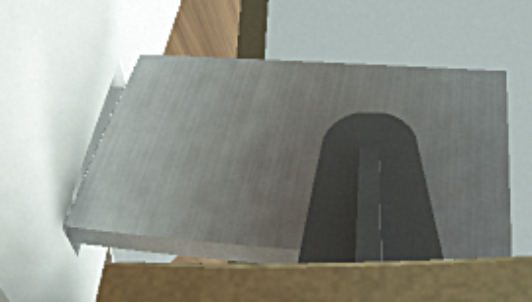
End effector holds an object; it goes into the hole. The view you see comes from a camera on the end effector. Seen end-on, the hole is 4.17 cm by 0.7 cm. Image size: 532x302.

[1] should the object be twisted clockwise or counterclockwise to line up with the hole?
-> clockwise
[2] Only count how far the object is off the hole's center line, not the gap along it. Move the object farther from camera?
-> Yes
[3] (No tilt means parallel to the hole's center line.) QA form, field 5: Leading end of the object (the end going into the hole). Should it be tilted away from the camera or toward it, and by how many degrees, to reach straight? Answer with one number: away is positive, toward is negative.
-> -5.2°
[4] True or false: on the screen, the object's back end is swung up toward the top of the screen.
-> False
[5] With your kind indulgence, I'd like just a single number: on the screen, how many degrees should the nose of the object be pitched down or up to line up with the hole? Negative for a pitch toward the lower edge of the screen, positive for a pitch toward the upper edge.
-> -4.7°
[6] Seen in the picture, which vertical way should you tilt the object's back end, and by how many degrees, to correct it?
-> Up, 4.7°
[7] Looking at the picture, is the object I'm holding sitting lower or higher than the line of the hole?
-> higher
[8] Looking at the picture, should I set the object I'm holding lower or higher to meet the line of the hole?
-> lower
